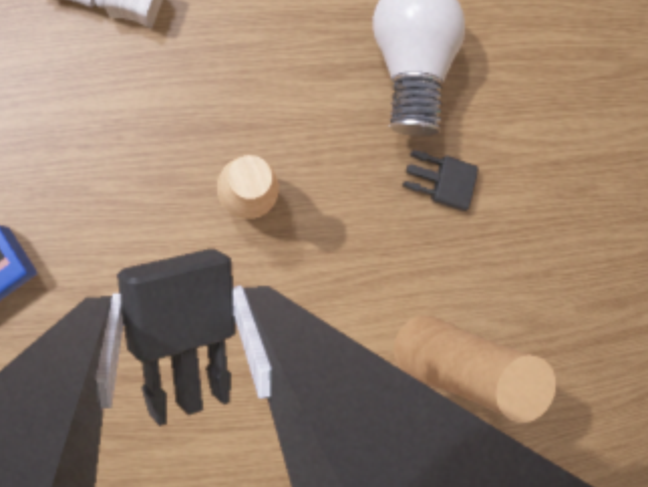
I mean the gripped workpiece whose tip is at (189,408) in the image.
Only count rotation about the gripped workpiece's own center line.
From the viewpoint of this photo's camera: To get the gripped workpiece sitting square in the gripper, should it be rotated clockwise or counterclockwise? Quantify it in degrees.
Clockwise, 24 deg
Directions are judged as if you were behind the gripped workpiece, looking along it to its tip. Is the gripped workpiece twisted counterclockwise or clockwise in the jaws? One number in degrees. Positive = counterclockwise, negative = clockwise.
24
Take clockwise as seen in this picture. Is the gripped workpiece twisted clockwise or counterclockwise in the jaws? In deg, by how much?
Counterclockwise, 24 deg
